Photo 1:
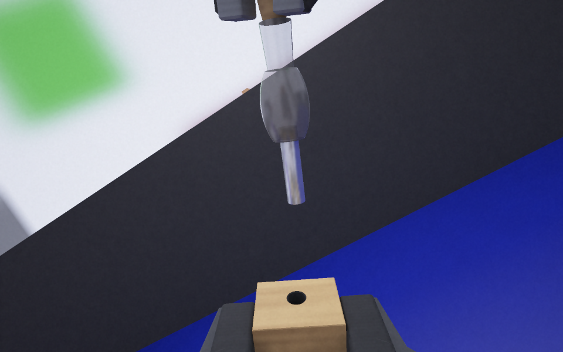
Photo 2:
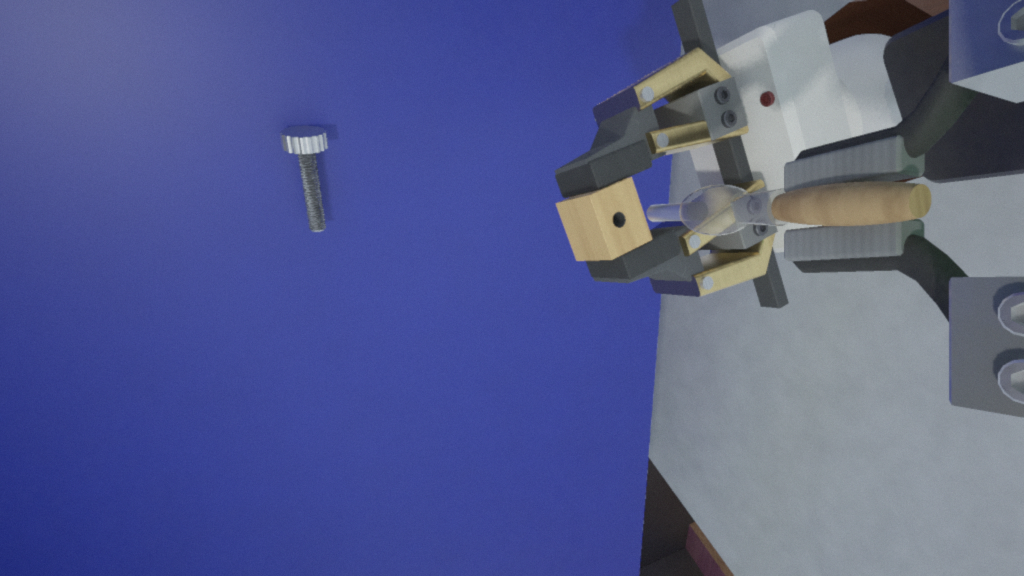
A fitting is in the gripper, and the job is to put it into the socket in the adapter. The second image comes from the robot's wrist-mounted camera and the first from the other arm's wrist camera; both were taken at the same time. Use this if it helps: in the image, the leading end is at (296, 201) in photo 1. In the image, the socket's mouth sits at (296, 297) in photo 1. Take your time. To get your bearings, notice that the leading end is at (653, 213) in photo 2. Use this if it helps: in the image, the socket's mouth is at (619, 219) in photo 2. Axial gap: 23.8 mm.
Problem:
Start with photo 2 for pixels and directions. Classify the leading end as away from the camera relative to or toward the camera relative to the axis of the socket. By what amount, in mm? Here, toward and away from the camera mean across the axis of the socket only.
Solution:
toward, 6.1 mm
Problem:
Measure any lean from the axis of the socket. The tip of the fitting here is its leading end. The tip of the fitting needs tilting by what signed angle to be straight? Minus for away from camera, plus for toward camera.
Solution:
+4°
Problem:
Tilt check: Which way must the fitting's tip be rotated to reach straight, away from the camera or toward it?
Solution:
The tip must be rotated 4° toward the camera.
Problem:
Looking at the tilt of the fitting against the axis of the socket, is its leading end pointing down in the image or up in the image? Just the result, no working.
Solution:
up
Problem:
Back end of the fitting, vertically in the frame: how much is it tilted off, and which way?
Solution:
4°, down
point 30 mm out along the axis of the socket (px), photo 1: (287, 187)
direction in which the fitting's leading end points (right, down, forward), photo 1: [0.13, 0.96, 0.25]
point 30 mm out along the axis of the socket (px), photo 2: (687, 209)
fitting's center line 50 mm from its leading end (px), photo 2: (825, 205)
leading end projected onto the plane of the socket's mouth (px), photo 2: (602, 221)
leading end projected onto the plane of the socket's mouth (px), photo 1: (302, 282)
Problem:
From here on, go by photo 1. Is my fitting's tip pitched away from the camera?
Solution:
No.
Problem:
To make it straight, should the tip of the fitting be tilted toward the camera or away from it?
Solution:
The tip should be tilted 5° away from the camera.
